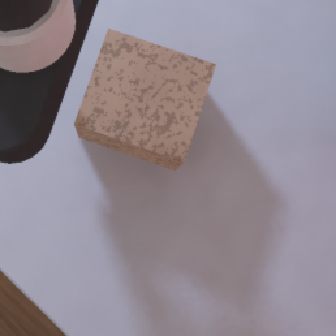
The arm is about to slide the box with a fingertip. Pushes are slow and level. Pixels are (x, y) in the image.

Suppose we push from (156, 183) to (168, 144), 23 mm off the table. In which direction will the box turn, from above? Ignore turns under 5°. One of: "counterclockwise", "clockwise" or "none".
counterclockwise

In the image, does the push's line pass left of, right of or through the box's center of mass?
Right of it
